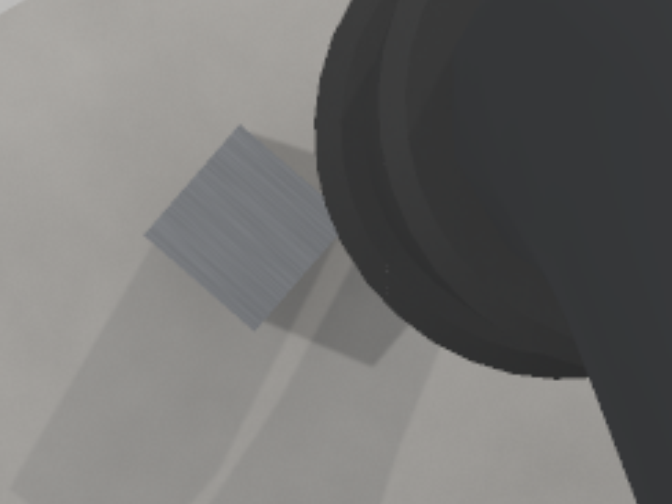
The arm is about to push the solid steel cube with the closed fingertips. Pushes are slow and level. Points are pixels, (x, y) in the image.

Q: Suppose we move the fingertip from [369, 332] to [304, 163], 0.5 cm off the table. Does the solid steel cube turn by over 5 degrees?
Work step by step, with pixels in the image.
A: In the image, it goes mostly up.
The center of mass is at [250, 226].
The push's line passes right of the center of mass.
Pushing up, right of the center of mass, turns it counterclockwise.
Answer: Yes
